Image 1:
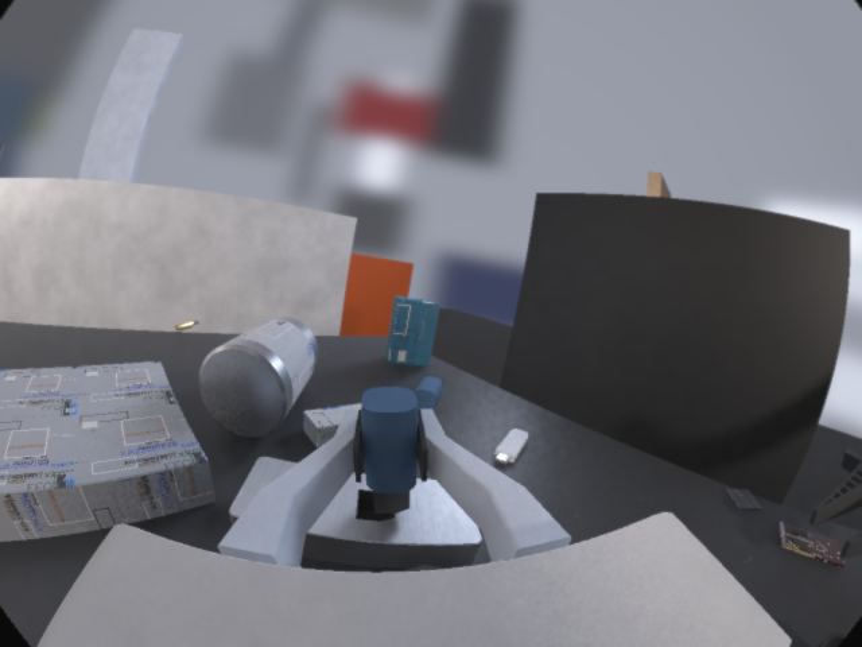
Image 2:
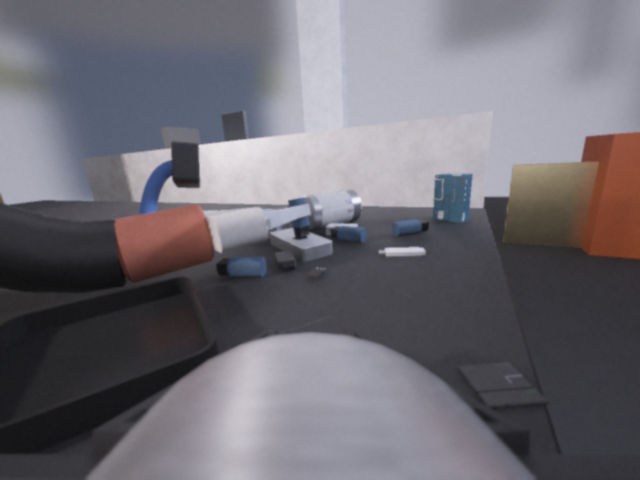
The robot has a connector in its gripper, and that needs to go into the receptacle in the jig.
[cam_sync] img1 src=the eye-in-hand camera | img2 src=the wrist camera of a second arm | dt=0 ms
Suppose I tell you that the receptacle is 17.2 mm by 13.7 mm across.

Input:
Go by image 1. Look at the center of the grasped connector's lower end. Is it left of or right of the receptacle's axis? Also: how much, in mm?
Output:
5.8 mm right
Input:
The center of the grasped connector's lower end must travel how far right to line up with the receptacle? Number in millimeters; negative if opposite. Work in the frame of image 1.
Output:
-5.8
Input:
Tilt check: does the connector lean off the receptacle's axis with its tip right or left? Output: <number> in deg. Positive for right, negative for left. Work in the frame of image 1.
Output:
+8
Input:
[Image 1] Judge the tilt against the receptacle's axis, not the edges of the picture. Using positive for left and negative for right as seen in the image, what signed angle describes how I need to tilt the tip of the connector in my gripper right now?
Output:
8°
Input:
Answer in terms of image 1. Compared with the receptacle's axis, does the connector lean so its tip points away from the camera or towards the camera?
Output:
away
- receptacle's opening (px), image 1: (375, 505)
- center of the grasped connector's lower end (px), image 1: (392, 498)
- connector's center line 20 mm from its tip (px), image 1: (390, 459)
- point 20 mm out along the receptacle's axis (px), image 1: (380, 465)
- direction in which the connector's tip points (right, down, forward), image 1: [-0.04, 0.98, 0.21]
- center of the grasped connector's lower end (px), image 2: (303, 235)
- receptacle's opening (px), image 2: (300, 237)
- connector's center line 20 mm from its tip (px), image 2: (300, 219)
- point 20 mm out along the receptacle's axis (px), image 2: (299, 221)
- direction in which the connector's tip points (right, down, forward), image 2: [0.19, 0.97, 0.18]
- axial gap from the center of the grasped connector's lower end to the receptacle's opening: 3.9 mm
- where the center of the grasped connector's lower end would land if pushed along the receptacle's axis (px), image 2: (303, 238)
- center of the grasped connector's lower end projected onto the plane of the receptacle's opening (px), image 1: (391, 505)
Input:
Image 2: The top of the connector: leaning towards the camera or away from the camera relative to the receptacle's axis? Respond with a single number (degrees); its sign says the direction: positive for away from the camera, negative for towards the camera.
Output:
+6
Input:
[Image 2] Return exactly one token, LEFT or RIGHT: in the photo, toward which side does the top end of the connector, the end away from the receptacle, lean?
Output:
LEFT
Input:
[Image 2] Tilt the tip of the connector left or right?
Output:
Left
